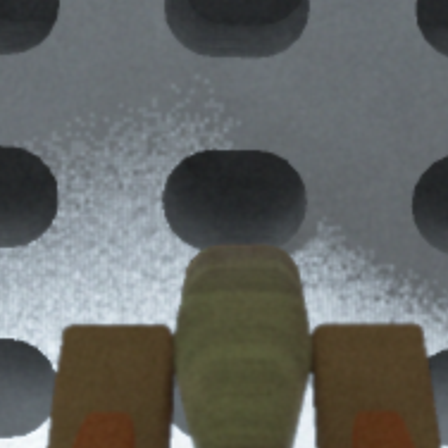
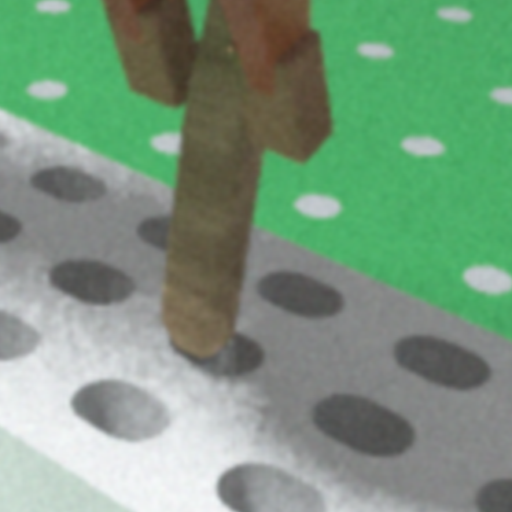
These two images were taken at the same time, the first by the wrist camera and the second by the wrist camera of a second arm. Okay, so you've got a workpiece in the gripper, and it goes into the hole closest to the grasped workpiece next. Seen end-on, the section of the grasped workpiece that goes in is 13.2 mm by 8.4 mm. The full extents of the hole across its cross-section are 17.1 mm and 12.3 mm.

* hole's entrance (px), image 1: x=234, y=201
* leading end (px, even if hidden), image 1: x=242, y=275
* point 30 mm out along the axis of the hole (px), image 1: x=225, y=267
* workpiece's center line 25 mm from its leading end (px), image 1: x=242, y=322
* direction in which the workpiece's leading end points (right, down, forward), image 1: [0.00, 0.00, 1.00]
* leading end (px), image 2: x=194, y=344
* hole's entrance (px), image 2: x=217, y=347
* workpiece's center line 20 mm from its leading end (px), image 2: x=209, y=233
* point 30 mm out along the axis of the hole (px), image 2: x=228, y=187
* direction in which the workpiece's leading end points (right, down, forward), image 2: [-0.12, 0.82, 0.56]
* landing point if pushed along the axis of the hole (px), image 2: x=192, y=369
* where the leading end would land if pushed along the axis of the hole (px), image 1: x=243, y=264
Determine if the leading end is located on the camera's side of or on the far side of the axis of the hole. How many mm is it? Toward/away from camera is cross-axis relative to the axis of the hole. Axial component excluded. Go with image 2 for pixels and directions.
6.6 mm to the camera's side
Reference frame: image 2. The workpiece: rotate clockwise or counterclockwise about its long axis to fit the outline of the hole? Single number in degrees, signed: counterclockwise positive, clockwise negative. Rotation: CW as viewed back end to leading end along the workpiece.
-1
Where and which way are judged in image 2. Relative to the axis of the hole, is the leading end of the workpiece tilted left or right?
left
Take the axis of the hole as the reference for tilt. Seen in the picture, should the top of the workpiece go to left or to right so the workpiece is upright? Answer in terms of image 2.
left
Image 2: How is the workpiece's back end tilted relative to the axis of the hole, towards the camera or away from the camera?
away
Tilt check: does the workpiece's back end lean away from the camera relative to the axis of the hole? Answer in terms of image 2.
yes
